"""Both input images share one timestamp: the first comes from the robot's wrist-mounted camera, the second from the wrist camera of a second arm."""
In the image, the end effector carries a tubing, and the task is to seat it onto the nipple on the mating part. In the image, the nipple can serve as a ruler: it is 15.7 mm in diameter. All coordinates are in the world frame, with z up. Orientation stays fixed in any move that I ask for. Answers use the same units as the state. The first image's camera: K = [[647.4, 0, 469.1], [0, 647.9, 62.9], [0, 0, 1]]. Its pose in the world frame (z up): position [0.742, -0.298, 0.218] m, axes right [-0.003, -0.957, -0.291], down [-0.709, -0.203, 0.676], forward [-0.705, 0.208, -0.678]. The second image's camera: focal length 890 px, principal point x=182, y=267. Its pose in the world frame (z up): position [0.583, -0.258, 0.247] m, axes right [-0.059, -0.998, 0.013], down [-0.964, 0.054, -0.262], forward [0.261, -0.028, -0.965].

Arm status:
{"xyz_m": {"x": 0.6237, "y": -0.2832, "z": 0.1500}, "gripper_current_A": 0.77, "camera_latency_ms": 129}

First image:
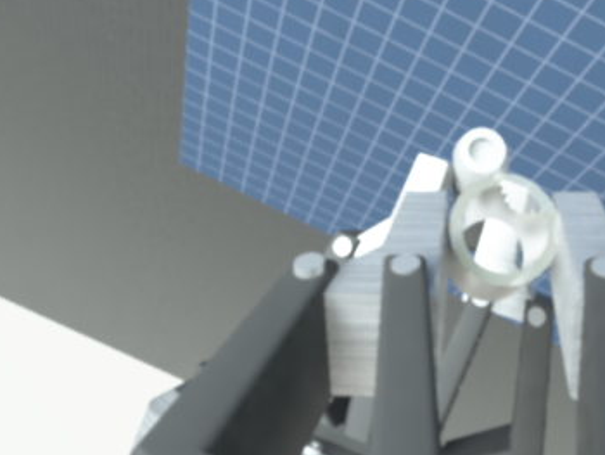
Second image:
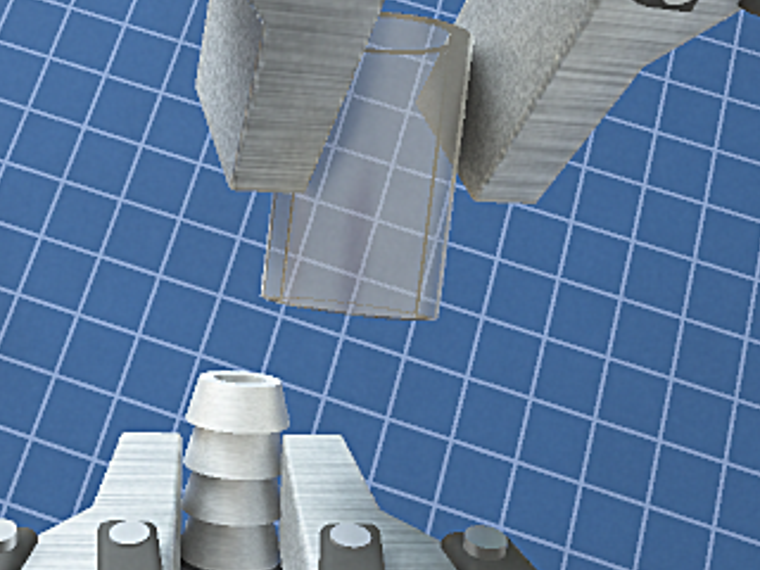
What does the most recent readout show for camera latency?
129 ms
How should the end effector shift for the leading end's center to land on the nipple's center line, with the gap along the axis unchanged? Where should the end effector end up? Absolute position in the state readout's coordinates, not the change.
{"x": 0.6338, "y": -0.2742, "z": 0.1237}
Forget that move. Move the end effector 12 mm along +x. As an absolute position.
{"x": 0.6357, "y": -0.2832, "z": 0.1500}
